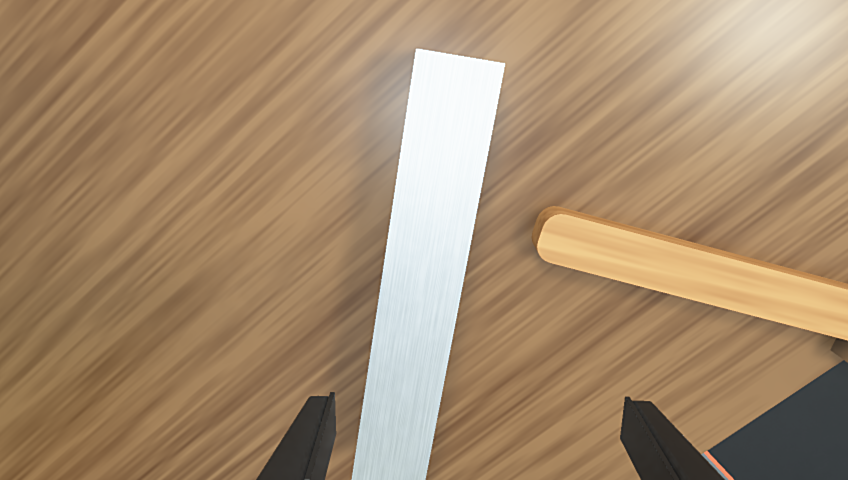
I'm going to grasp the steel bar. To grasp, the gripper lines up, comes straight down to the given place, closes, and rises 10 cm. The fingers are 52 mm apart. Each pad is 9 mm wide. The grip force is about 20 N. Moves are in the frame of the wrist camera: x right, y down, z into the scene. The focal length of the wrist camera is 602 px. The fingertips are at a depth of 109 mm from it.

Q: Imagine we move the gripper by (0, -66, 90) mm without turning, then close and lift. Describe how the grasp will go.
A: It swings in the fingers, since they grip too far from its center of mass.

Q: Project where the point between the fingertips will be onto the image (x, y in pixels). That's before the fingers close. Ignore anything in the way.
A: (454, 135)

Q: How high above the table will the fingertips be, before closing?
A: 12 mm

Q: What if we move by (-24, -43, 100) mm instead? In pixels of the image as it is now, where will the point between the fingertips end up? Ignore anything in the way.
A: (384, 207)

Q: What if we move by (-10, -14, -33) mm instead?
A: (420, 380)

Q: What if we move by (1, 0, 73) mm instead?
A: (459, 345)

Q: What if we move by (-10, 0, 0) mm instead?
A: (425, 415)
